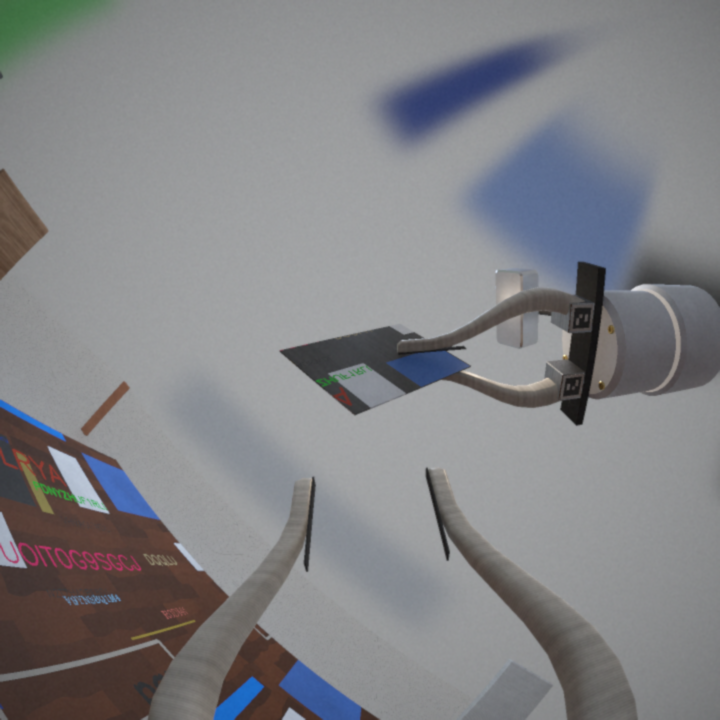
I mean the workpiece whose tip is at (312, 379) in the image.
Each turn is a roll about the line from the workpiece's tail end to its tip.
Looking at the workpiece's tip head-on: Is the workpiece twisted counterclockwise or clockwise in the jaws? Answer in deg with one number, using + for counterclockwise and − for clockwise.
-15

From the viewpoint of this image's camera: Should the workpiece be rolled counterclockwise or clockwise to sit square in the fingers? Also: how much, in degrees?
counterclockwise, 15°

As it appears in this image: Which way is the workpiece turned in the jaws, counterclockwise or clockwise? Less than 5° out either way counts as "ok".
clockwise

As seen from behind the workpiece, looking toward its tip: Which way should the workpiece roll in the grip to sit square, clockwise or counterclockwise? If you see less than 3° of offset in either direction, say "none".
clockwise

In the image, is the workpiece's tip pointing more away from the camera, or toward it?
toward
